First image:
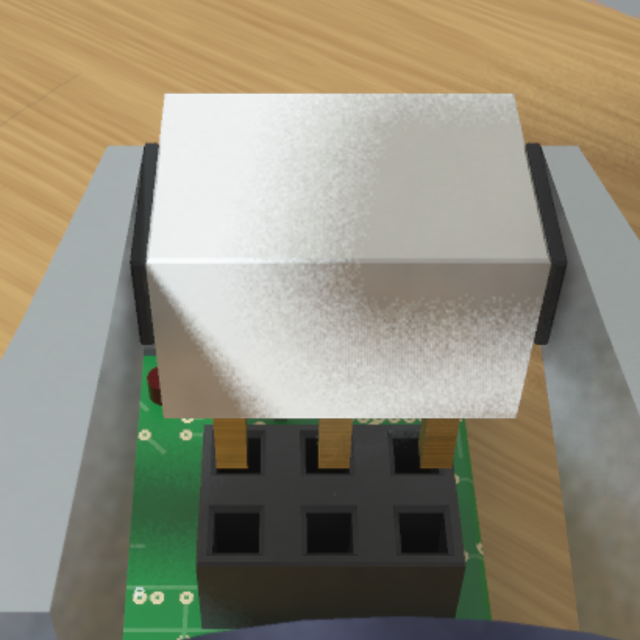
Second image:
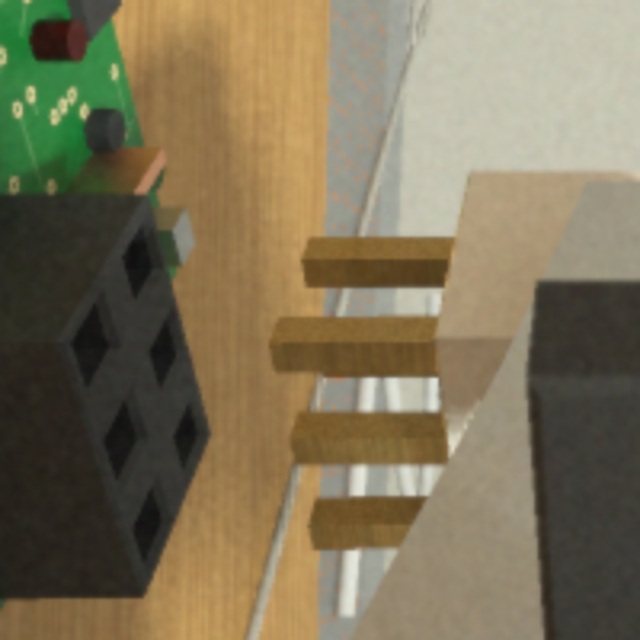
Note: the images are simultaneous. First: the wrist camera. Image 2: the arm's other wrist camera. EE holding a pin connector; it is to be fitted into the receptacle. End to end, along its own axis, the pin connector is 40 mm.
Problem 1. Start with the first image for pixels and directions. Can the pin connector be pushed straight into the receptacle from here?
Yes. It's lined up and straight, so guide it straight in.
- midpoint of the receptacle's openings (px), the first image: [328, 490]
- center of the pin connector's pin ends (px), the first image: [332, 414]
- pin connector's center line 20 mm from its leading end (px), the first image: [337, 304]
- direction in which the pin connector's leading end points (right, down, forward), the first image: [0.00, 0.71, 0.71]
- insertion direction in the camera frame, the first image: [0.00, 0.71, 0.71]
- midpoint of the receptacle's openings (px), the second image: [148, 394]
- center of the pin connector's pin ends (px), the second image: [311, 393]
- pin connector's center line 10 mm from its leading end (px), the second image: [410, 393]
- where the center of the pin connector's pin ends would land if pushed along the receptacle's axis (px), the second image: [148, 394]
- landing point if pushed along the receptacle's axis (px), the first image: [328, 490]
